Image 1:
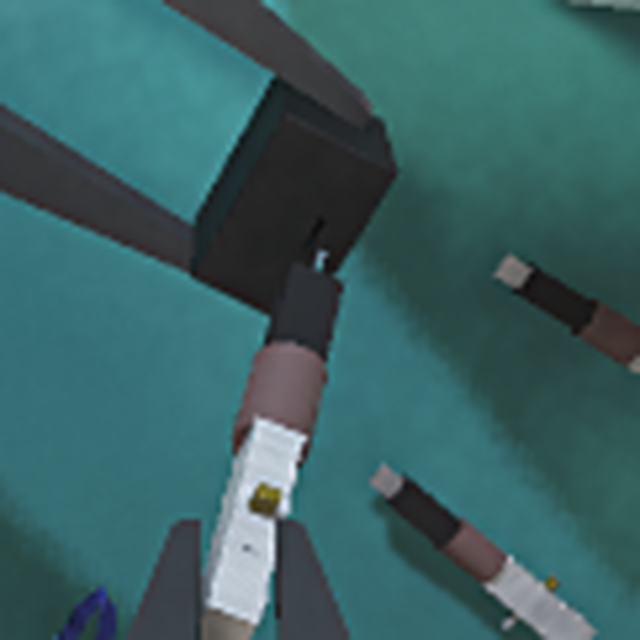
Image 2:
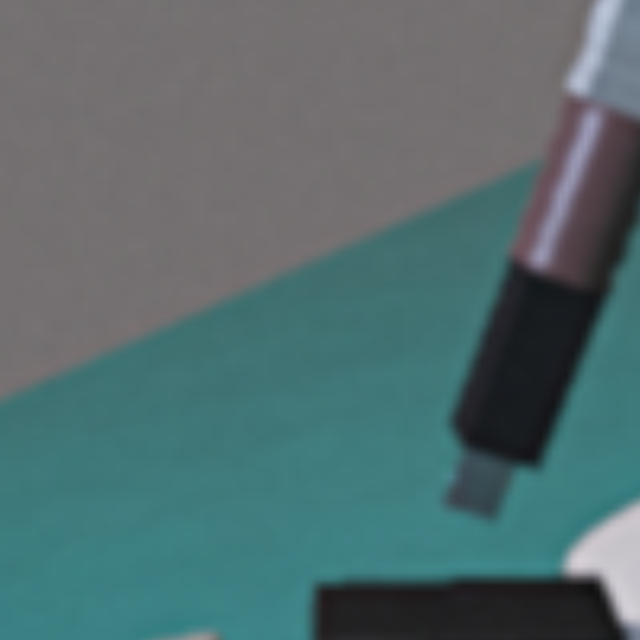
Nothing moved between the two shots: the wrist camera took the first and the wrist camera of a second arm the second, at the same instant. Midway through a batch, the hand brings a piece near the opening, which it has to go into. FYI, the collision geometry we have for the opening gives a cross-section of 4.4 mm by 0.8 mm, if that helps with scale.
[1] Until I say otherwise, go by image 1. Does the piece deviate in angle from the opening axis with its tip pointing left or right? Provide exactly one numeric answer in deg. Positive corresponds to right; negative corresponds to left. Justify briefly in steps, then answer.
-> Tip at [317, 261]
50 mm back along its center line: [226, 614]
If it were straight, that would be at [344, 477]
The difference has a component of 139.1 px left
At about 12.0 px/mm, that's 139.1 / 12.0 = 11.6 mm
Its back end leans asin(11.6 / 50) = 13° that way, so its tip points right
Answer: +13
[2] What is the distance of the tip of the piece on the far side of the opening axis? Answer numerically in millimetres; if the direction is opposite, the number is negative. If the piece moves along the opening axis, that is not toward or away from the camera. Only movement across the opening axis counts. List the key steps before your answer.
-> Image 1: tip at [317, 261], opening at [314, 234]
Image 2: tip at [467, 513], opening at [457, 595]
Let g be the gap along the axis, d the offset away from image 1's camera, and s the offset to the right in image 1
s ≈ 0.0 mm
In image 1 it looks 2.9 mm out along the axis: 0.33 g + 0.94 d = 2.9
In image 2 it looks 5.8 mm out along the axis: 0.95 g + 0.19 d + 0.24 s = 5.8
Solving: g = 5.9 mm, d = 1.0 mm
Answer: +1.0
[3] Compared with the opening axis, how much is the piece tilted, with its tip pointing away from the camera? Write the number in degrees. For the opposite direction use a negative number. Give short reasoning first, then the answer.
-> Tip at [317, 261]
50 mm back along its center line: [226, 614]
If it were straight, that would be at [344, 477]
The difference has a component of 142.7 px farther from the camera
At about 10.32 px/mm, that's 142.7 / 10.32 = 13.8 mm
Its back end leans asin(13.8 / 50) = 16° that way, so its tip points closer to the camera
Answer: -16
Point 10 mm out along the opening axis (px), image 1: [318, 266]
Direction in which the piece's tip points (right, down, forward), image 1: [0.21, -0.70, 0.68]
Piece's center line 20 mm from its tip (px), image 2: [571, 244]
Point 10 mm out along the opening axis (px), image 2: [455, 458]
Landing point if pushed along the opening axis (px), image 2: [468, 592]
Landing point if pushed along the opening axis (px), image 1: [315, 243]
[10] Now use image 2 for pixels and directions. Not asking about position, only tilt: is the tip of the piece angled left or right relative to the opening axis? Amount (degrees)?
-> 21° left
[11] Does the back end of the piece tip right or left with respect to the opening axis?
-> Right
